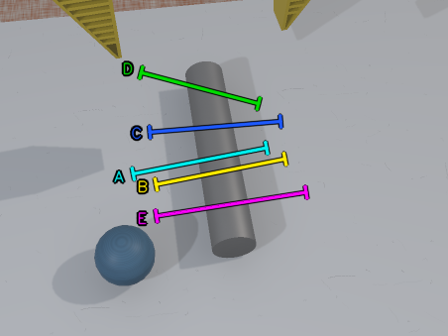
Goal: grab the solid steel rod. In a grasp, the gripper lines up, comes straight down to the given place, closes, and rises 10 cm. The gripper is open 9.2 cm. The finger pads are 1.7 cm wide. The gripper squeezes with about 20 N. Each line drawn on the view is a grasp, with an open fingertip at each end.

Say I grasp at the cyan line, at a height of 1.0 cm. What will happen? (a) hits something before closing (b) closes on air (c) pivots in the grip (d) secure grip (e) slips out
d
